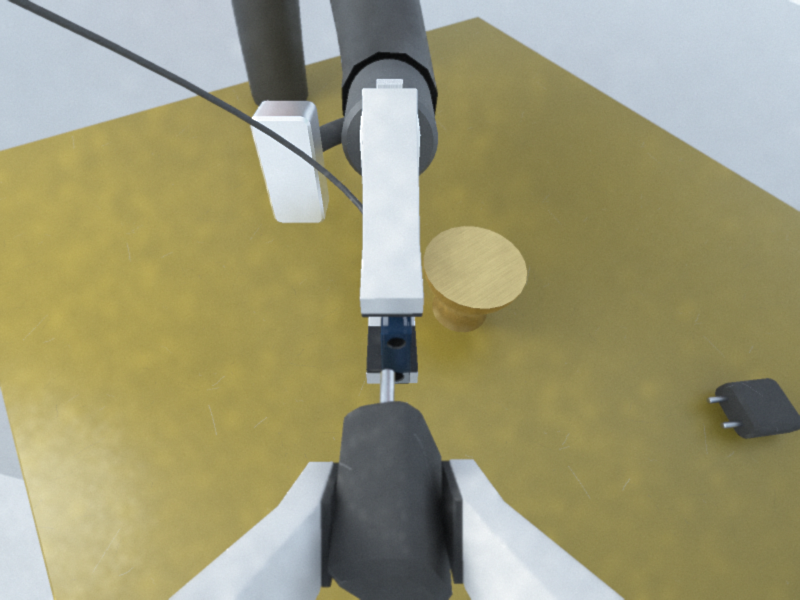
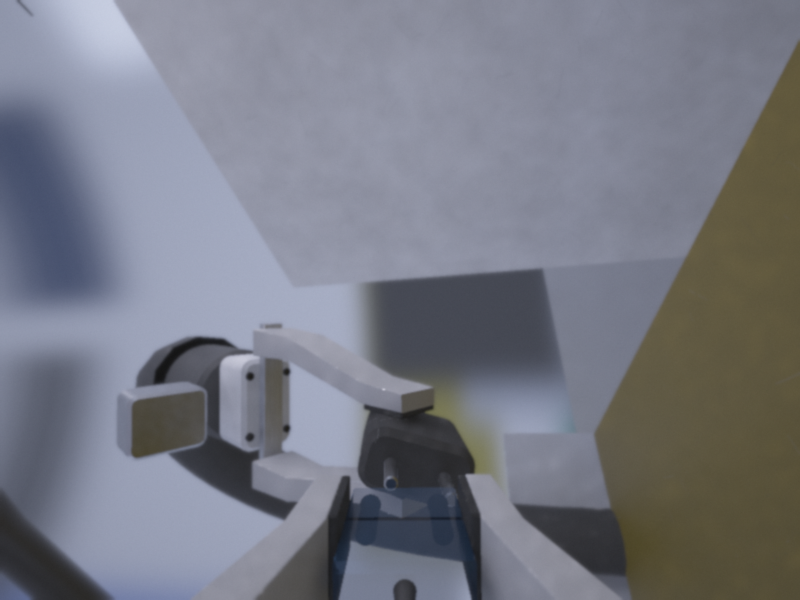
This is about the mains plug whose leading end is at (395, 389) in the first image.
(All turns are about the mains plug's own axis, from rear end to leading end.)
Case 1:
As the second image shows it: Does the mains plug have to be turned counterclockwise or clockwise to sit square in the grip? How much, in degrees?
16° counterclockwise
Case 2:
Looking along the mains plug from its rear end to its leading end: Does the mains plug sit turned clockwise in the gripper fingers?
No
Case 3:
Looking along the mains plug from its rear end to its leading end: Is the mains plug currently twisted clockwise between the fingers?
No
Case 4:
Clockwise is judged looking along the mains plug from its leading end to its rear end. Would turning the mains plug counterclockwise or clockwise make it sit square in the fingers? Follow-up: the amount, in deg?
16° counterclockwise
